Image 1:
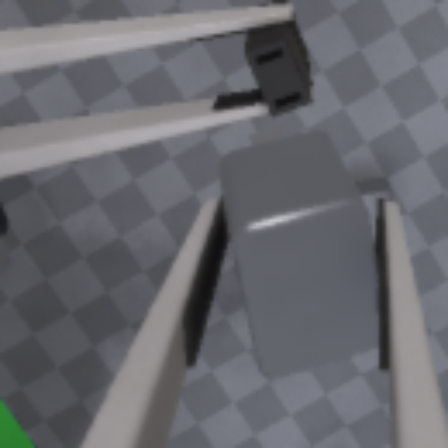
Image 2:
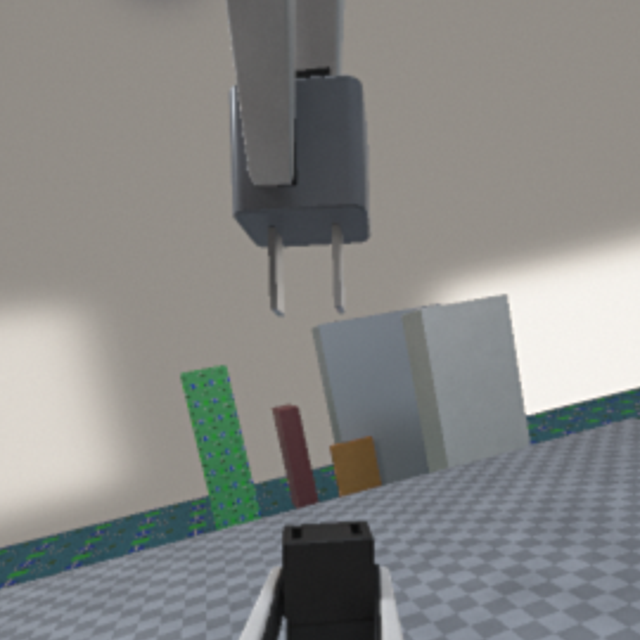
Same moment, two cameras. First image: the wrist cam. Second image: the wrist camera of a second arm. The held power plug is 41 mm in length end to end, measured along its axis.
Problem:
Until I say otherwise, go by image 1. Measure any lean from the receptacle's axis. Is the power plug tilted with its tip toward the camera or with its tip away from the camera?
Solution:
It's tilted 3.0° with its tip away from the camera.
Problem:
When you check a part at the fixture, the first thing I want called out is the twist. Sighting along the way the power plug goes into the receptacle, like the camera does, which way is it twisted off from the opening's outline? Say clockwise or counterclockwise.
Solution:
clockwise
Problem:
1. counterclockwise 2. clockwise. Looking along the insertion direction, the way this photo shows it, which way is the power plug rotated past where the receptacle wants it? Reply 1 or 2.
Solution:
2
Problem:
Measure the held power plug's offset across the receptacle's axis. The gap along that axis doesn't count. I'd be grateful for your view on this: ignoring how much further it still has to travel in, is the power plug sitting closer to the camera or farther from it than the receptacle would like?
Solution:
closer
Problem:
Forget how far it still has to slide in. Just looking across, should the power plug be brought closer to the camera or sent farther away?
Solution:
farther away
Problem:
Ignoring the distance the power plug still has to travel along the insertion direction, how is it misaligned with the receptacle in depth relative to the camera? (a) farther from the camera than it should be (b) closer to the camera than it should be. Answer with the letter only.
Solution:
b
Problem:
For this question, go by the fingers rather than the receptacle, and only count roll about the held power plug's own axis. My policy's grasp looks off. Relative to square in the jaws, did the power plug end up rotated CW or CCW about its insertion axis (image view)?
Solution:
CCW
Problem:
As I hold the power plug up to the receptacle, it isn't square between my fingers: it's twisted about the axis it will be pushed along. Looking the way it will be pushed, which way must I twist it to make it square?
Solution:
Clockwise
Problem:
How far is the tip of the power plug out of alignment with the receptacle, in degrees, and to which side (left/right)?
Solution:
8.8 degrees, left
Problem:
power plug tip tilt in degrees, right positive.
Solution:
-8.8
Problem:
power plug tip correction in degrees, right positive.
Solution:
8.8
